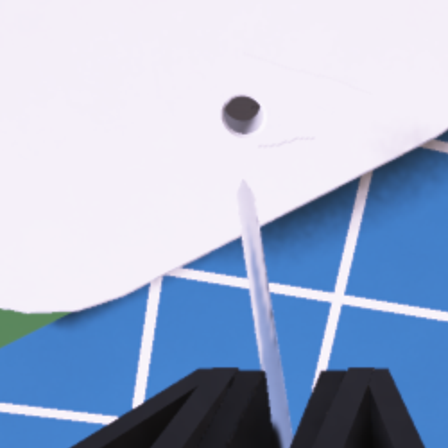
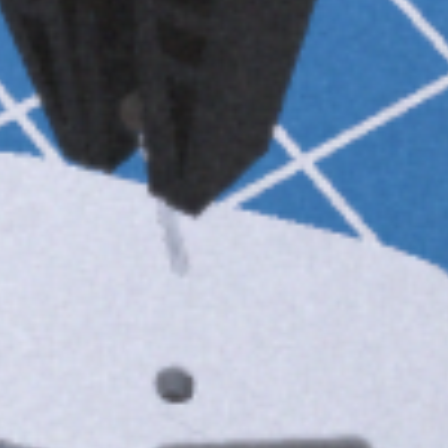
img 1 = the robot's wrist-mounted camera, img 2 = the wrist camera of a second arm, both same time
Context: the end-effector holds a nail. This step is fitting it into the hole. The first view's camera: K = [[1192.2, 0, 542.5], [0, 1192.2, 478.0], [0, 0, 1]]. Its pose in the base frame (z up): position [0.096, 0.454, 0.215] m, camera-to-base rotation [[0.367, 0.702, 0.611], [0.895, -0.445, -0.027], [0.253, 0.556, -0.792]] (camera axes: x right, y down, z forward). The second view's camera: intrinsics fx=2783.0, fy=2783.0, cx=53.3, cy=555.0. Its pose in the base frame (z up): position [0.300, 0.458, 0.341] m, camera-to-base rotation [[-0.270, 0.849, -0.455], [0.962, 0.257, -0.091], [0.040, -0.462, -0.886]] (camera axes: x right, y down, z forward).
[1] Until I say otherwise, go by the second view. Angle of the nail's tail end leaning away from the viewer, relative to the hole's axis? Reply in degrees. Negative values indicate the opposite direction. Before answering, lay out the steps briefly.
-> Tip at (182, 277)
10 mm back along its center line: (174, 243)
If it were straight, that would be at (190, 224)
The difference has a component of 19.5 px toward the viewer
At about 8.09 px/mm, that's 19.5 / 8.09 = 2.4 mm
Its tail end leans asin(2.4 / 10) = 14° that way, so its tip points away from the viewer
Answer: -14
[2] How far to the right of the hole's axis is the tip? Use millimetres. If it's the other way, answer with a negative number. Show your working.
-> Tip at (182, 277), hole at (176, 385)
Gap along the axis ≈ 20.7 mm
Pushed straight in, it lands at (168, 378)
Its miss has a component of 8.9 px to the left
Scale that way ≈ 8.9 px/mm
Offset = 8.9 / 8.9 = 1.0 mm
Answer: -1.0
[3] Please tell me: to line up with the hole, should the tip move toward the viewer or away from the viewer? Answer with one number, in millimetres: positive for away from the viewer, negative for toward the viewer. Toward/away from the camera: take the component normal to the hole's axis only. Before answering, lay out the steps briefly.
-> The second view: tip at (182, 277), hole at (176, 385)
The first view: tip at (242, 179), hole at (244, 116)
Let g be the gap along the axis, d the offset away from the second view's camera, and s the offset to the right in the second view
s ≈ -1.0 mm
In the second view it looks 11.4 mm out along the axis: 0.52 g + 0.85 d = 11.4
In the first view it looks 6.1 mm out along the axis: 0.3 g - 0.84 d - 0.45 s = 6.1
Solving: g = 20.8 mm, d = 0.7 mm
Answer: -0.7
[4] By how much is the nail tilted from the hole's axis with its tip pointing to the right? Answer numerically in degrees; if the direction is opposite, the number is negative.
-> 8
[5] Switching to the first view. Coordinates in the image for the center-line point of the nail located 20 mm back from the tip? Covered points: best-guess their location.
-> (263, 312)
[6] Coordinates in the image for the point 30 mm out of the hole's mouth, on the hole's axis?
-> (261, 214)
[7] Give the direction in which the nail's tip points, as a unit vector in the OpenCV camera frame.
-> [-0.24, -0.76, 0.60]
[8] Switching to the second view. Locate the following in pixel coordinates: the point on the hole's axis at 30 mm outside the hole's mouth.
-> (199, 234)
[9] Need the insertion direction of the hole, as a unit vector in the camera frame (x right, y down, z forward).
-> [-0.04, 0.46, 0.89]
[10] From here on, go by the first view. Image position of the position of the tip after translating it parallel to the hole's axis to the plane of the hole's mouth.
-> (233, 116)
